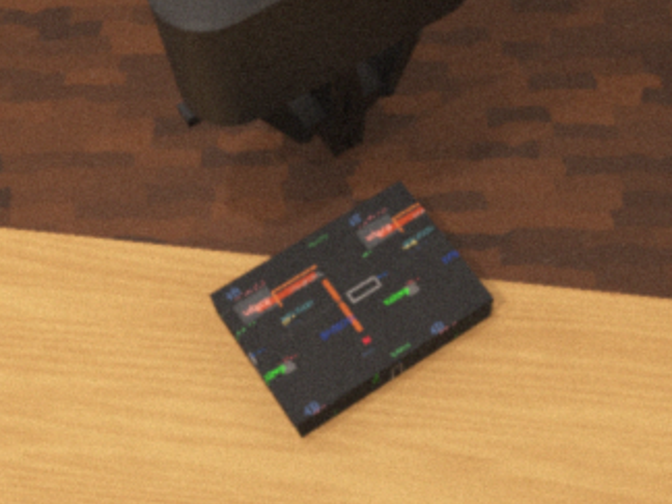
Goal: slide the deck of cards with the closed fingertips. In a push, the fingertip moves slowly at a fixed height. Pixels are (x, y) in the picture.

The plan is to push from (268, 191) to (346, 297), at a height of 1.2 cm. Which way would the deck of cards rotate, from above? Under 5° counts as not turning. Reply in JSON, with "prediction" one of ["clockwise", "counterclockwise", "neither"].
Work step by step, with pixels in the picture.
In the picture, it goes mostly down.
The center of mass is at (352, 305).
The push's line passes through the center of mass.
Pushing down, through the center of mass, slides it with almost no turn.
Answer: {"prediction": "neither"}
